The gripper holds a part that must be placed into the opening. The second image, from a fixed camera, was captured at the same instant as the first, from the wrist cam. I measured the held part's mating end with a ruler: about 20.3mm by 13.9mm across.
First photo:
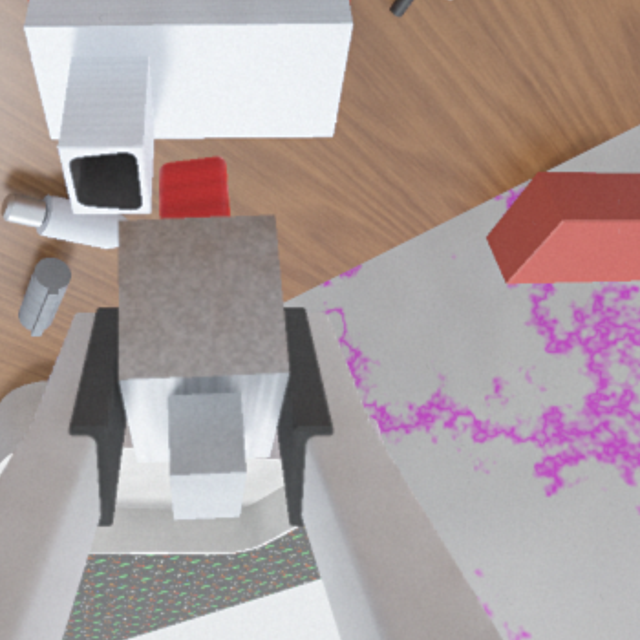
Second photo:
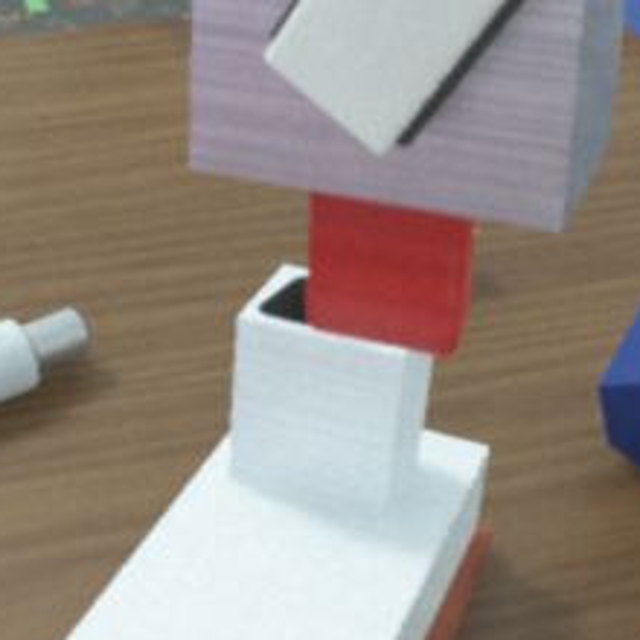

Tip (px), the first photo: (192, 184)
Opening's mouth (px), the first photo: (106, 182)
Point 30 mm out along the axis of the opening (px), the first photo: (96, 294)
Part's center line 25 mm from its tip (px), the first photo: (197, 289)
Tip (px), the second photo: (393, 320)
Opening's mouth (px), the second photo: (341, 307)
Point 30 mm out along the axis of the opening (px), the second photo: (361, 113)
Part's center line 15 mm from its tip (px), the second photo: (400, 216)
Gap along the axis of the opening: 11 mm
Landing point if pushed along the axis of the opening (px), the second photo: (384, 391)
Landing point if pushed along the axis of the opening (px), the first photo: (192, 145)

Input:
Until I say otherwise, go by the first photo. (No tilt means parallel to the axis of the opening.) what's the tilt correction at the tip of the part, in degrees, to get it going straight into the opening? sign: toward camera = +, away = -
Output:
-2°

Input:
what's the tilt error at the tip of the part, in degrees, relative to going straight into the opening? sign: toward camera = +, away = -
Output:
+2°

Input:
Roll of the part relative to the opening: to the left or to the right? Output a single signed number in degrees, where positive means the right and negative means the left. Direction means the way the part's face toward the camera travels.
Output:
1

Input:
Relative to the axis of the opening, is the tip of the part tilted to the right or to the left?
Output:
Left

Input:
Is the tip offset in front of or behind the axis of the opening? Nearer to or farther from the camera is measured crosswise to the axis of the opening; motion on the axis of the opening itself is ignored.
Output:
In front

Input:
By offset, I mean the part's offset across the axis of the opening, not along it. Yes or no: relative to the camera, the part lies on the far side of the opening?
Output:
No
